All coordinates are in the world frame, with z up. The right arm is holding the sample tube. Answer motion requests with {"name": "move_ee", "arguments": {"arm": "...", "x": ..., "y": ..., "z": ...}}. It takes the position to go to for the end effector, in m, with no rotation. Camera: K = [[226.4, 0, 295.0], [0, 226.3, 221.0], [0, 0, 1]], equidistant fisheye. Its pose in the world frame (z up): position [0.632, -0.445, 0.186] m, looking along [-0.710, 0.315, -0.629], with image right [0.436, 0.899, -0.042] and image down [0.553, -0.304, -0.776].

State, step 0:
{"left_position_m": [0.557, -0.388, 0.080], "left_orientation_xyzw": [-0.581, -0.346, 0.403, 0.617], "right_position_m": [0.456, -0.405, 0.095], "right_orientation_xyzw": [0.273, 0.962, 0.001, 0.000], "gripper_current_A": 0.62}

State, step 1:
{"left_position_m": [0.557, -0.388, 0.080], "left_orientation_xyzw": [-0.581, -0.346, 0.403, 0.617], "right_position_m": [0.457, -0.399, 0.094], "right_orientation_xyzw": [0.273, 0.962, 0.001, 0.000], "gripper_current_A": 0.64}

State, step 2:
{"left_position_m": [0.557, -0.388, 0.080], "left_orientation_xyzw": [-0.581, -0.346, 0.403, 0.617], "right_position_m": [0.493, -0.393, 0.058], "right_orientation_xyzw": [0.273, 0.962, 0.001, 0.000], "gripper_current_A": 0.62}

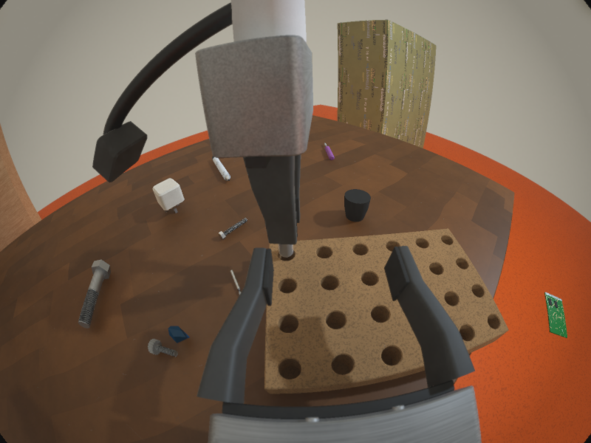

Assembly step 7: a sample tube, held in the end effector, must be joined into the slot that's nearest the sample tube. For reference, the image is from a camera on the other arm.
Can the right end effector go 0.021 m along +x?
{"name": "move_ee", "arguments": {"arm": "right", "x": 0.514, "y": -0.393, "z": 0.058}}
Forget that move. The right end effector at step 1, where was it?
[0.457, -0.399, 0.094]
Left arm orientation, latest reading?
[-0.581, -0.346, 0.403, 0.617]
